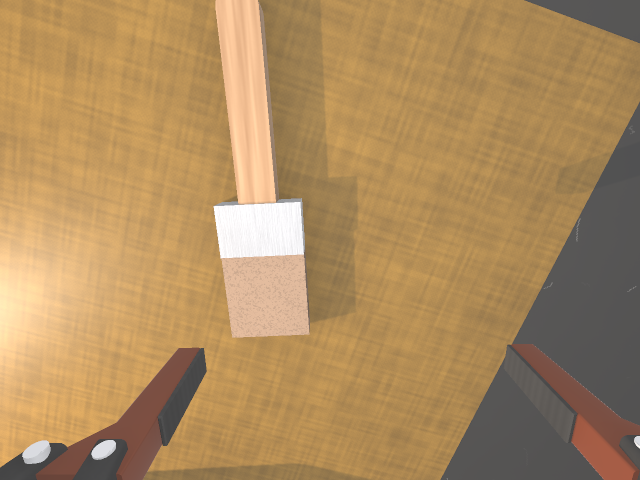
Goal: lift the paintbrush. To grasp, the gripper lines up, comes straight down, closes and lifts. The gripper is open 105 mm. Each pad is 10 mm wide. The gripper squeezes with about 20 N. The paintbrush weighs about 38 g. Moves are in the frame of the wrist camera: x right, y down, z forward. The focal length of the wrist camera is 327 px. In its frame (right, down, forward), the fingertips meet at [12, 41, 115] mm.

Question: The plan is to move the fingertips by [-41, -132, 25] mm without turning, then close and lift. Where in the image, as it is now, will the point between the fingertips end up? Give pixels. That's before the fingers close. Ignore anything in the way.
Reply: [253, 29]

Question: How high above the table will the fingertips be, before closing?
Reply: 8 mm

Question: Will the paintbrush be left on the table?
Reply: No.
